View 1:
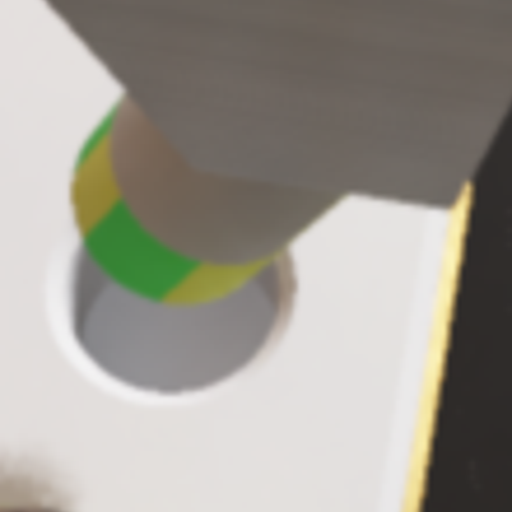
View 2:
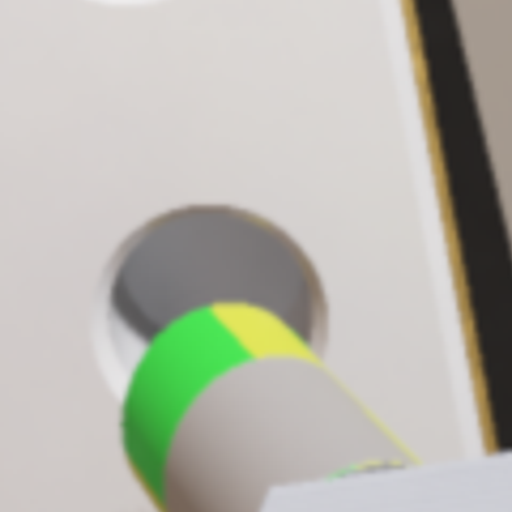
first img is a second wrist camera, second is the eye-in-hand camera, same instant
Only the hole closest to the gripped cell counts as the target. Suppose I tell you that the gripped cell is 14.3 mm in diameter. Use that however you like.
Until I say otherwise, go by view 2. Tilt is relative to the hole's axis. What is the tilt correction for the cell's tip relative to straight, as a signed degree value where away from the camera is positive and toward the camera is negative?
-4°

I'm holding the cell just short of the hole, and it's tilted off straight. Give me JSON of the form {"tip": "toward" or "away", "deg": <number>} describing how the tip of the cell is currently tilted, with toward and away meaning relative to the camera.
{"tip": "away", "deg": 4}

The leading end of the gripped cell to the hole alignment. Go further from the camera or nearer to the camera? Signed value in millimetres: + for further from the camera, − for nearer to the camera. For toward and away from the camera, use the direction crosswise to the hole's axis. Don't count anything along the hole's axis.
0.7

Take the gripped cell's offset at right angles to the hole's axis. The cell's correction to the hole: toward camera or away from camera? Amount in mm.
Away from camera, 0.7 mm.

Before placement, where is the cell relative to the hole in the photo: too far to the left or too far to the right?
It's too far to the right.

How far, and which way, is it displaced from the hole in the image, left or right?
0.8 mm right

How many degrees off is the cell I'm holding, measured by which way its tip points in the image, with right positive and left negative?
-21°

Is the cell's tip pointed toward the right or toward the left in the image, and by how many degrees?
Toward the left, 21°

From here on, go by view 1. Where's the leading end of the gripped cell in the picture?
(172, 202)

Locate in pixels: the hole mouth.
(170, 285)

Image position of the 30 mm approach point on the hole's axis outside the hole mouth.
(141, 108)

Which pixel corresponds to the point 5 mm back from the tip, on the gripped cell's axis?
(195, 179)

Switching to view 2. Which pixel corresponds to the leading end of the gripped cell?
(216, 407)

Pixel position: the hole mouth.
(210, 322)

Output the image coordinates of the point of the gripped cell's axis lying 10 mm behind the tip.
(267, 469)

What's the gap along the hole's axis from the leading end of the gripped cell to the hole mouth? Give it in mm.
14.6 mm

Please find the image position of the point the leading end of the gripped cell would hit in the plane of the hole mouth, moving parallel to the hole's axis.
(220, 314)

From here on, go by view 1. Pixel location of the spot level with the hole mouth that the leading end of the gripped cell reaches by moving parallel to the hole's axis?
(184, 281)

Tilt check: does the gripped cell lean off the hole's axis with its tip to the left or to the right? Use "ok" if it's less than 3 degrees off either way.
Left

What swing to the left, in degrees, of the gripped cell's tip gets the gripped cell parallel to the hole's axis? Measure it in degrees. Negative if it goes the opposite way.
-20
